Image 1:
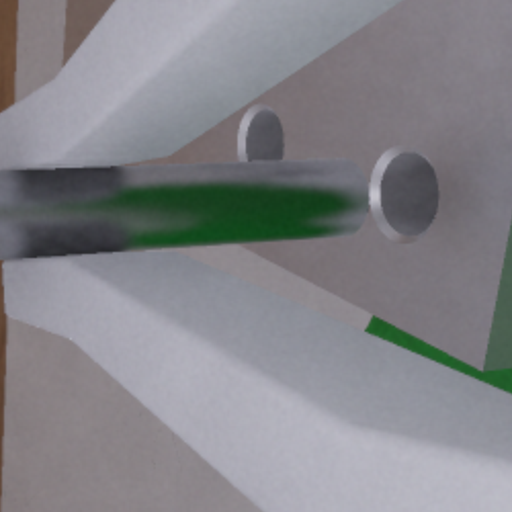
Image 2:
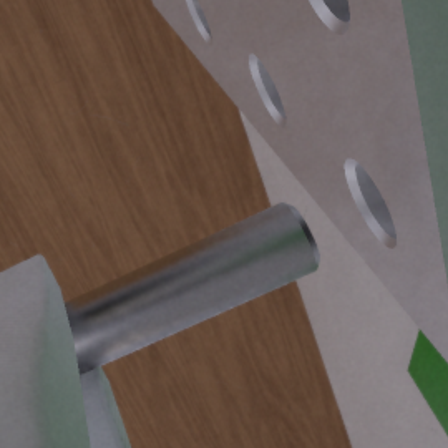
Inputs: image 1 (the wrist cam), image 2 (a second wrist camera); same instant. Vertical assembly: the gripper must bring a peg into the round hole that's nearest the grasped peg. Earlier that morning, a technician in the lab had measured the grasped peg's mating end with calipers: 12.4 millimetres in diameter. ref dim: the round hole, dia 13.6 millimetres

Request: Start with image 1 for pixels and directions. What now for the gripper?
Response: It's lined up and straight, so push it straight in.
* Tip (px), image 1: (348, 197)
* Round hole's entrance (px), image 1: (402, 194)
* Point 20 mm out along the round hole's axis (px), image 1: (298, 200)
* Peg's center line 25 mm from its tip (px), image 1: (210, 204)
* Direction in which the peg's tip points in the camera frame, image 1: [0.94, -0.06, 0.34]
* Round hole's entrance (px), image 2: (369, 203)
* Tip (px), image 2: (305, 233)
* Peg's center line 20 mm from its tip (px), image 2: (189, 285)
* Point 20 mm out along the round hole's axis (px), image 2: (250, 257)
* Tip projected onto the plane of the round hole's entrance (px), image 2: (370, 204)
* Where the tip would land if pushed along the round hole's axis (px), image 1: (404, 194)
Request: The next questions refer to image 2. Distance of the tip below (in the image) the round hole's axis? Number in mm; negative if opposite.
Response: 0.1
